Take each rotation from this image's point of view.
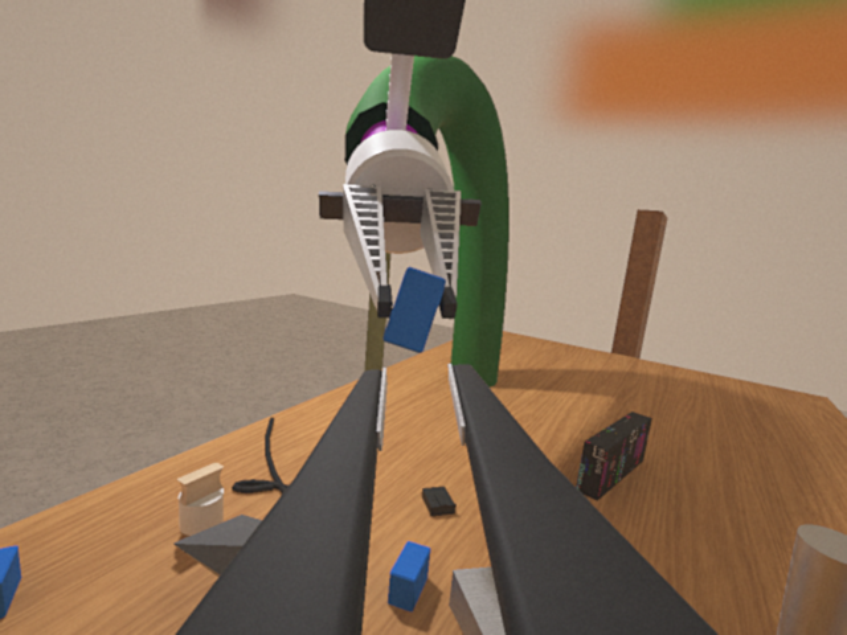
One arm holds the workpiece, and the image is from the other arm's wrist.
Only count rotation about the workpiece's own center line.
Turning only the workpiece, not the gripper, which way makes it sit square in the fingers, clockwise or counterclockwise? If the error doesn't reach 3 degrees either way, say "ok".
Counterclockwise
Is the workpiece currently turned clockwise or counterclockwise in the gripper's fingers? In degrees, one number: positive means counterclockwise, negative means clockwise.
-18
